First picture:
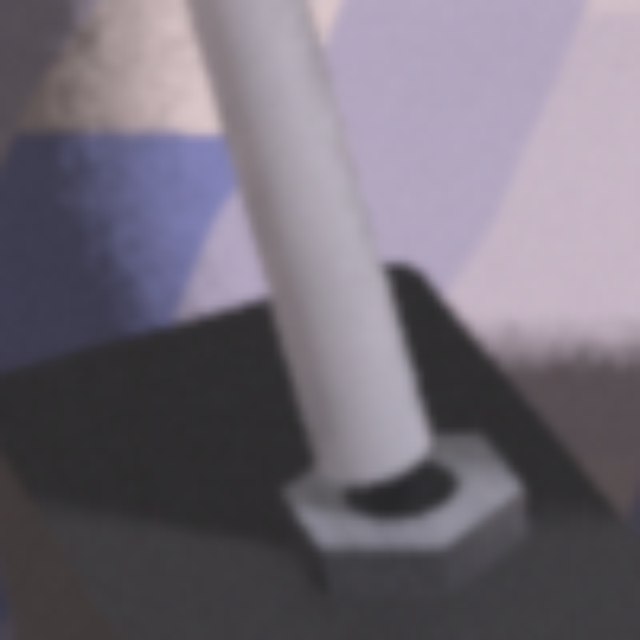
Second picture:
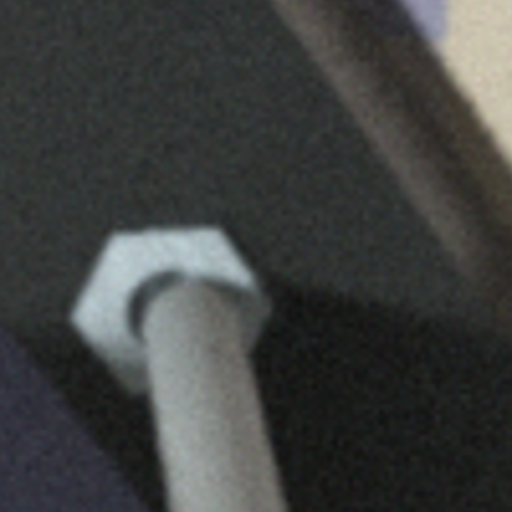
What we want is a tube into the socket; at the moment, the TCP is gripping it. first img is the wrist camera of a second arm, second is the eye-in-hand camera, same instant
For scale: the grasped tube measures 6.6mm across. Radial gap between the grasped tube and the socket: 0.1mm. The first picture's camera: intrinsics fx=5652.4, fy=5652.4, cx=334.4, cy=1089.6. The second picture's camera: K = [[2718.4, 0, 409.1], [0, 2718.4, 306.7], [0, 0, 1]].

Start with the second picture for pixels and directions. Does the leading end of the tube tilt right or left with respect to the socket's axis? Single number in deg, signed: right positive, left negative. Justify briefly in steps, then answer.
Leading end at [190, 327]
20 mm back along its center line: [215, 448]
If it were straight, that would be at [179, 456]
The difference has a component of 34.6 px right
At about 15.79 px/mm, that's 34.6 / 15.79 = 2.2 mm
Its back end leans asin(2.2 / 20) = 6° that way, so its leading end points left
Final answer: -6
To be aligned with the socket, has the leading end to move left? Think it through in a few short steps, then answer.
Leading end at [190, 327], socket at [172, 312]
Gap along the axis ≈ 2.5 mm
Pushed straight in, it lands at [191, 312]
Its miss has a component of 18.7 px right
Scale that way ≈ 14.12 px/mm
Offset = 18.7 / 14.12 = 1.3 mm
Final answer: yes
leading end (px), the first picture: [373, 451]
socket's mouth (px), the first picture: [401, 489]
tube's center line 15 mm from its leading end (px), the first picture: [310, 225]
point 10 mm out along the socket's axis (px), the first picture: [380, 338]
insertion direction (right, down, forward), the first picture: [0.13, 0.79, 0.60]
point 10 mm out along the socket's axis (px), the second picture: [166, 372]
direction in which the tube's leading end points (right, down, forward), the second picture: [-0.15, -0.38, 0.91]
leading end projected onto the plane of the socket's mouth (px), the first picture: [379, 489]
